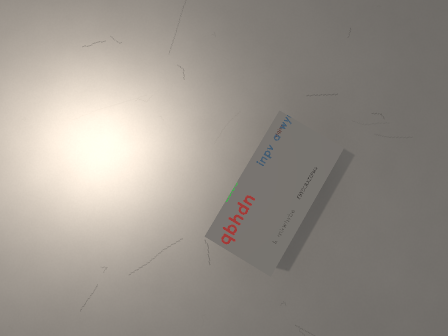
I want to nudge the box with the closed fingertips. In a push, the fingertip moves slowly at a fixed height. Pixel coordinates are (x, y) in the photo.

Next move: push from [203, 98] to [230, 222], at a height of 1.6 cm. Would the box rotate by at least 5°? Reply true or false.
true
